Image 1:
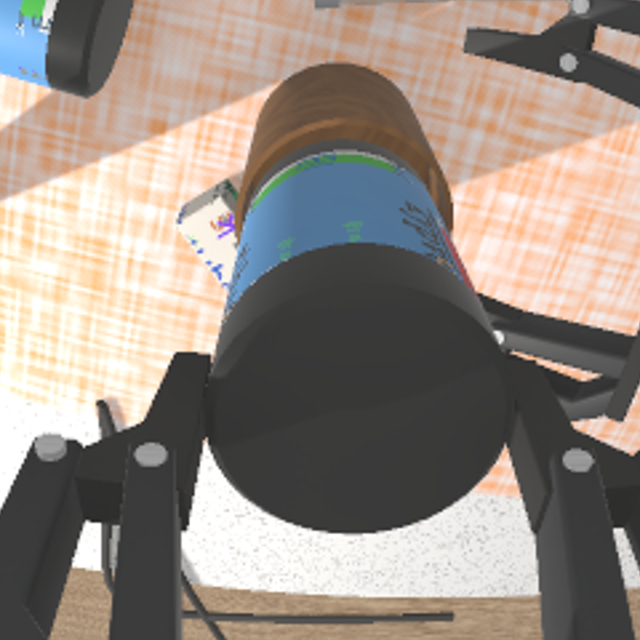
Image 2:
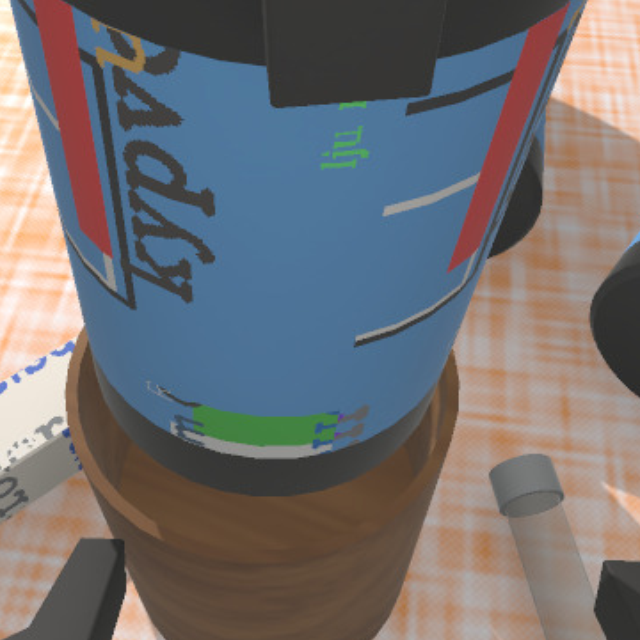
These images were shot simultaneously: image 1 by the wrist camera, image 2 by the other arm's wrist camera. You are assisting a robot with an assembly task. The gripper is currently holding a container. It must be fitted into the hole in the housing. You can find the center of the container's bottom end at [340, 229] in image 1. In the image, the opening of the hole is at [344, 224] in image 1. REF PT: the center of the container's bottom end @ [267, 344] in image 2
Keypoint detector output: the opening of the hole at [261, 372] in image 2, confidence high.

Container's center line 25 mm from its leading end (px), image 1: [344, 267]
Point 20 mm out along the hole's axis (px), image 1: [347, 257]
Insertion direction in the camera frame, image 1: [0.04, -0.34, 0.94]
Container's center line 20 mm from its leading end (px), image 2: [273, 261]
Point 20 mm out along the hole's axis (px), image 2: [258, 295]
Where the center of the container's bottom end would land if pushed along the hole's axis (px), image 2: [267, 364]
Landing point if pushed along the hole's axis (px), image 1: [340, 221]

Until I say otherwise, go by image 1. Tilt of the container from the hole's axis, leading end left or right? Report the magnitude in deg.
Left, 1°

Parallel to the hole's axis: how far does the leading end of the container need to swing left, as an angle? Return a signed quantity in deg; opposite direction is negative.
-1

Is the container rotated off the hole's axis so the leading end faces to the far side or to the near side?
Far side

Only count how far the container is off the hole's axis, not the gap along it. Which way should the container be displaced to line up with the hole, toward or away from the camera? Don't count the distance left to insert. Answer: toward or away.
away

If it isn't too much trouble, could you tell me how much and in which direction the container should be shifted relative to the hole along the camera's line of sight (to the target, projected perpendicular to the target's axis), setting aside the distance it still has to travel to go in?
1 mm away from the camera

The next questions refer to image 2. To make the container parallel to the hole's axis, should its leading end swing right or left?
Right

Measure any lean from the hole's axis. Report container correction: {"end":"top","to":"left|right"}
{"end":"top","to":"left"}
